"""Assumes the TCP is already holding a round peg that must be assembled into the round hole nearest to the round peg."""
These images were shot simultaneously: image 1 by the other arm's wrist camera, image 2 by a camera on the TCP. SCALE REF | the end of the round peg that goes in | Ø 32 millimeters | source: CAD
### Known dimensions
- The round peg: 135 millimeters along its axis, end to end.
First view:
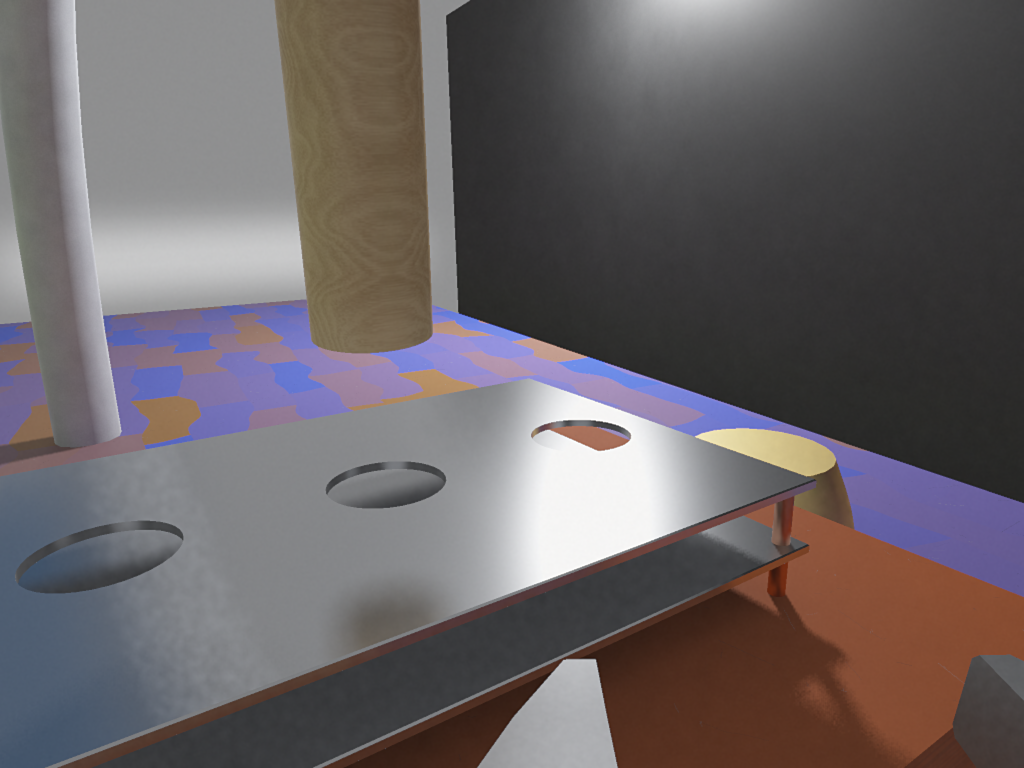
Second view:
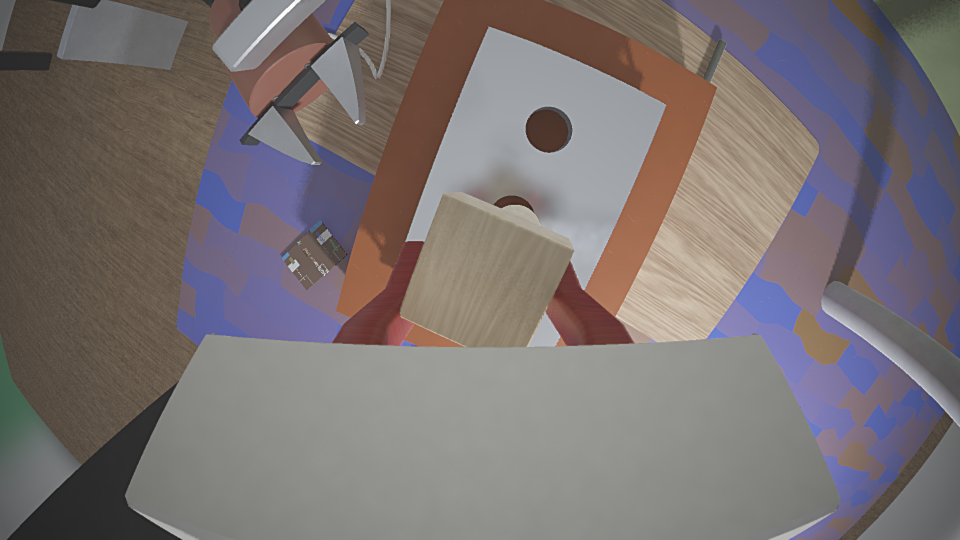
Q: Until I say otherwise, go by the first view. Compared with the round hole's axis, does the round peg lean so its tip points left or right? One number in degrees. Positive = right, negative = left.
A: 0

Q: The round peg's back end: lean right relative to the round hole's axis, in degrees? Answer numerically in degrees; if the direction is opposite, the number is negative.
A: 0

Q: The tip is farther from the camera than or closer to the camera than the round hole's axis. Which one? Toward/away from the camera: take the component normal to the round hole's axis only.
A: farther

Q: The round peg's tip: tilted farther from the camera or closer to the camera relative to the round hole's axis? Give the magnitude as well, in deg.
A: 7 deg farther

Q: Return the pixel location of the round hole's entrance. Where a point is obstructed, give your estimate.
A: (386, 483)

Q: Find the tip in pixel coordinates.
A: (372, 334)

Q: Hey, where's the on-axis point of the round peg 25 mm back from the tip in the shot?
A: (366, 239)

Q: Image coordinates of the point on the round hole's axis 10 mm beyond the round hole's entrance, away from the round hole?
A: (384, 449)

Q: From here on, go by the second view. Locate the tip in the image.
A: (515, 230)

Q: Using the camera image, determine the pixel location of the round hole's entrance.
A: (511, 218)

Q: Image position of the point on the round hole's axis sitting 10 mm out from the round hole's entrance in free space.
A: (511, 220)

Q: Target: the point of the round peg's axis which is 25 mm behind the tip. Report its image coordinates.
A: (511, 235)

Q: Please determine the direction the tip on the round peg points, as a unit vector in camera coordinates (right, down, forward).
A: [0.16, -0.21, 0.96]

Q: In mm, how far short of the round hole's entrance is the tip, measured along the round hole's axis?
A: 42.0 mm

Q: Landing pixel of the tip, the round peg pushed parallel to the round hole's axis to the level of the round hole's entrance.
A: (514, 219)

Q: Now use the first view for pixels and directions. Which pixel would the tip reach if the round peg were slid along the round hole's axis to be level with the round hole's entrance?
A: (384, 480)

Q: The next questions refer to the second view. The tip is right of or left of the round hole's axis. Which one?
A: right

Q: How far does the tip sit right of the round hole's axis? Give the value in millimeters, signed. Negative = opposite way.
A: 1.9
